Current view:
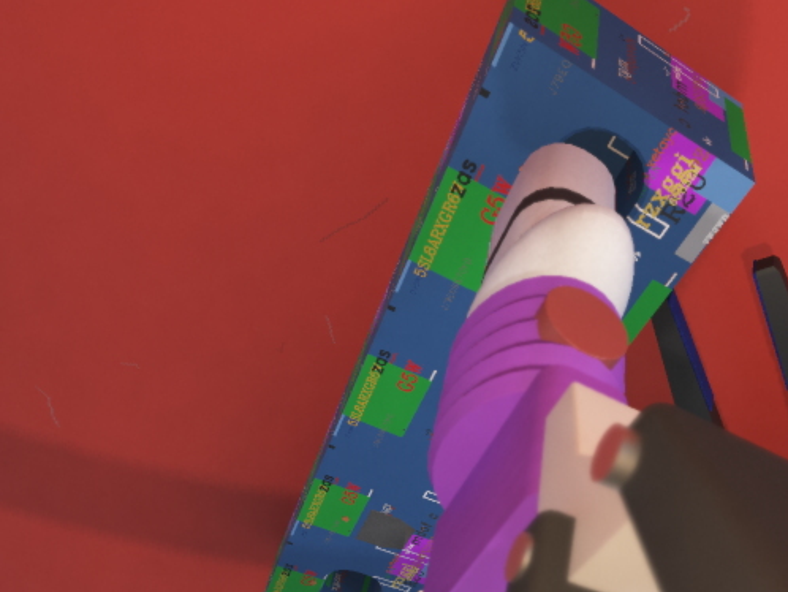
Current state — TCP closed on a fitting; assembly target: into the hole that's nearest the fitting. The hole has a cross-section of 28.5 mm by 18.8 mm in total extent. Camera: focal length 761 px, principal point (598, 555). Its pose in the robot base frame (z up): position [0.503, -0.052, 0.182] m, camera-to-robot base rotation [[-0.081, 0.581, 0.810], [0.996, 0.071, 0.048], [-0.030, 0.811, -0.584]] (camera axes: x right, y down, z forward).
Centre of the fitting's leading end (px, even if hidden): (552, 212)
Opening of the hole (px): (583, 203)
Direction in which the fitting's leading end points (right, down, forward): [0.03, -0.81, 0.58]
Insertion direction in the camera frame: [0.03, -0.81, 0.58]
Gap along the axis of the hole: 11.4 mm
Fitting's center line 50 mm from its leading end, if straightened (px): (531, 393)
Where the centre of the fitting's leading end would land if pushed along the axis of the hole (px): (556, 180)

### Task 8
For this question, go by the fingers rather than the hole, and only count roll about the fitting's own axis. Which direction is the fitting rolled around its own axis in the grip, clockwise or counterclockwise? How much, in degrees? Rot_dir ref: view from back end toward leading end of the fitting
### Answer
0°

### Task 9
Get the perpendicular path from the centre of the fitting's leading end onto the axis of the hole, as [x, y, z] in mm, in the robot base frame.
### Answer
[4.2, 5.6, 0.0]

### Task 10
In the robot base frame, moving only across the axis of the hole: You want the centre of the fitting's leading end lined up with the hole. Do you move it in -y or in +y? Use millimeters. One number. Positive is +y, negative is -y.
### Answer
5.6

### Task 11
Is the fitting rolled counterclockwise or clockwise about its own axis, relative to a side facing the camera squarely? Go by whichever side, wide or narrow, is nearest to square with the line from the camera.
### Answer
Clockwise

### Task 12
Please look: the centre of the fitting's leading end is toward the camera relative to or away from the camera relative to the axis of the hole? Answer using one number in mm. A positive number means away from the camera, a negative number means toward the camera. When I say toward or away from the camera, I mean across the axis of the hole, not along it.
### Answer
-4.0

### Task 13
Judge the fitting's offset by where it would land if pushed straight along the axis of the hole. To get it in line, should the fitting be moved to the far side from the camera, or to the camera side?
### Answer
To the far side from the camera, 4.0 mm.

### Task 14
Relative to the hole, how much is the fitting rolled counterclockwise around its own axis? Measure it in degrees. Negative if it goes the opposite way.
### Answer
0

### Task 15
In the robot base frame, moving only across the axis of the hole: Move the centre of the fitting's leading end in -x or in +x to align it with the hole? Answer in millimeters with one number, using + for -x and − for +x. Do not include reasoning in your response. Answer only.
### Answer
-4.2

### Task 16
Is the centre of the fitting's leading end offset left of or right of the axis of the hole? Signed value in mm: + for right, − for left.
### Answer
-5.7
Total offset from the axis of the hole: 7.0 mm
